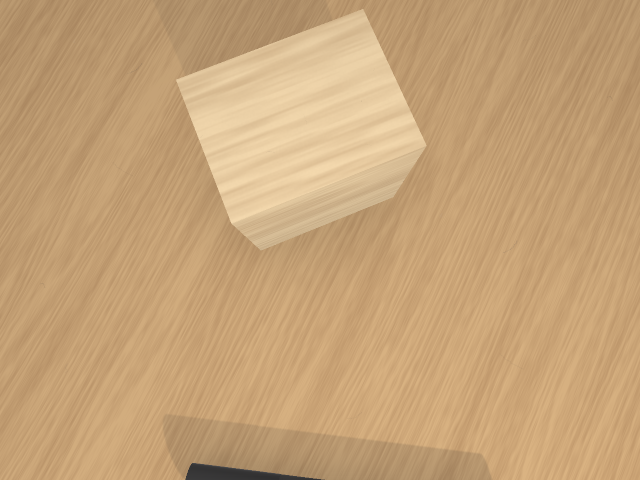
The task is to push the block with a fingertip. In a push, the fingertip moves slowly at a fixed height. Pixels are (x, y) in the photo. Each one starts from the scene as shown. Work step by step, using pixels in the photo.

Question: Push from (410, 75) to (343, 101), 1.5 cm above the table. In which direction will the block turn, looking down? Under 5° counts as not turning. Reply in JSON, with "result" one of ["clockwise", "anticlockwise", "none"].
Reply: Center of mass: (303, 148)
Looking along the push, its line passes 2.3 cm right of the center of mass.
Pushing on the right turns it counterclockwise.
Answer: {"result": "anticlockwise"}

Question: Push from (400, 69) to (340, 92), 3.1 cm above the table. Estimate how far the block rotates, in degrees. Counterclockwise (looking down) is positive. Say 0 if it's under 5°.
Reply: Center of mass: (303, 148)
Looking along the push, its line passes 2.0 cm right of the center of mass.
Pushing on the right turns it counterclockwise.
Answer: 16
